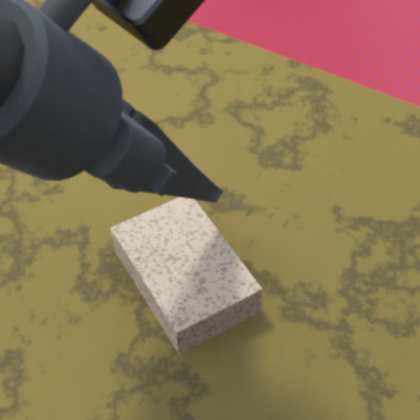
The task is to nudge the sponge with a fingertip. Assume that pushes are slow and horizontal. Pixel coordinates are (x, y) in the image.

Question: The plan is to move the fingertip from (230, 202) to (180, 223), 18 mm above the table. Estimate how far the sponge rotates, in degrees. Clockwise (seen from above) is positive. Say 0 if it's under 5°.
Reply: -23
